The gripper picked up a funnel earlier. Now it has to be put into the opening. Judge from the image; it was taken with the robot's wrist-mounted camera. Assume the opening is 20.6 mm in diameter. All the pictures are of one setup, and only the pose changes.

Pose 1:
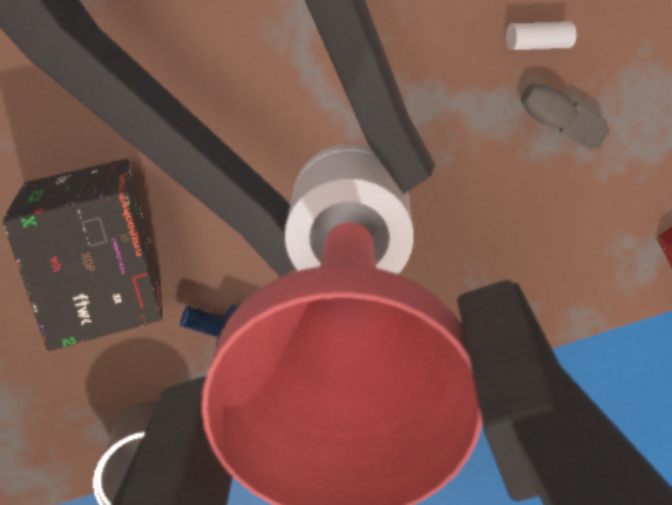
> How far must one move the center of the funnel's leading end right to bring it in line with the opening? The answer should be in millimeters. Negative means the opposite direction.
0

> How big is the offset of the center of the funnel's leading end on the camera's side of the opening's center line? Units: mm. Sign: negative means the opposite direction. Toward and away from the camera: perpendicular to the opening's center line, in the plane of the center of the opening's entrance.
0
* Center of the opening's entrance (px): (349, 238)
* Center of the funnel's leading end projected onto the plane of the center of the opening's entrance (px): (349, 238)
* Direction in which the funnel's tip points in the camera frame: [-0.01, -0.42, 0.91]
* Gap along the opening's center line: 3 mm

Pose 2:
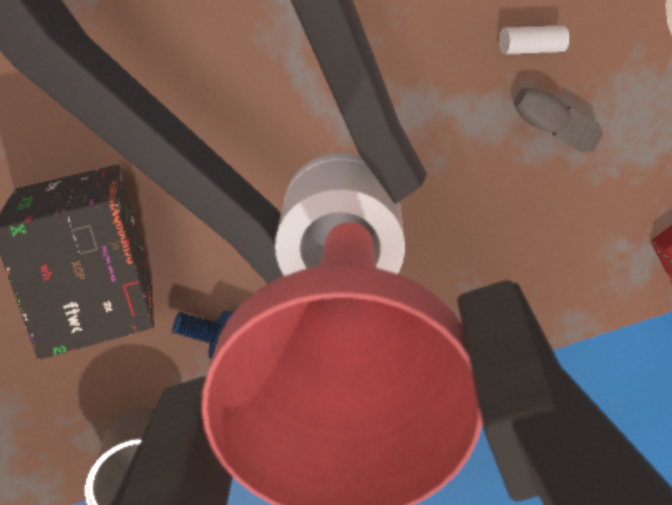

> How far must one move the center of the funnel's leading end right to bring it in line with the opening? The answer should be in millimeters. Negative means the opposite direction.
-2

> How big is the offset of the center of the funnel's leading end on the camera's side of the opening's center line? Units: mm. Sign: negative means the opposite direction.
2
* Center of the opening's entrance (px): (340, 249)
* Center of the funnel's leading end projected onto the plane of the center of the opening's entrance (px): (349, 242)
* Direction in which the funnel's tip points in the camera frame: [-0.01, -0.42, 0.91]
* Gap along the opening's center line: 0 mm

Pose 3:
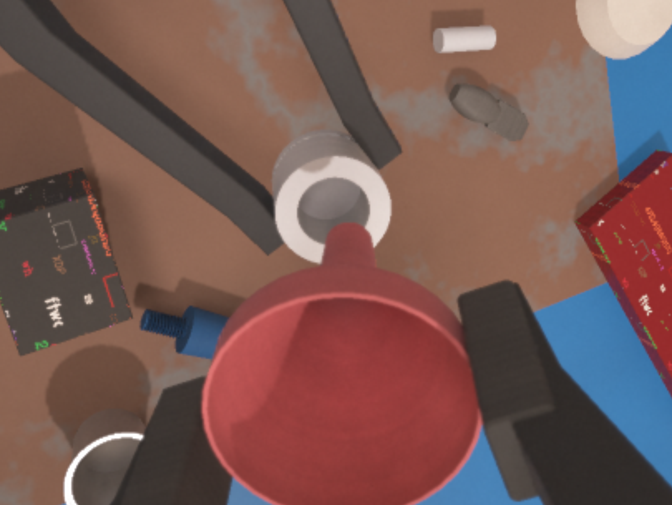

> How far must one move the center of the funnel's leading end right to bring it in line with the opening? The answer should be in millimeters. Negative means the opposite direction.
-2

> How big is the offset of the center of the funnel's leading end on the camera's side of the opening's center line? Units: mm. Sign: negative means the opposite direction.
1
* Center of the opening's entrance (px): (333, 211)
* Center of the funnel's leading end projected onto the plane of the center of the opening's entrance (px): (338, 206)
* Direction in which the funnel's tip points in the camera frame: [-0.01, -0.42, 0.91]
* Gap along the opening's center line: 25 mm
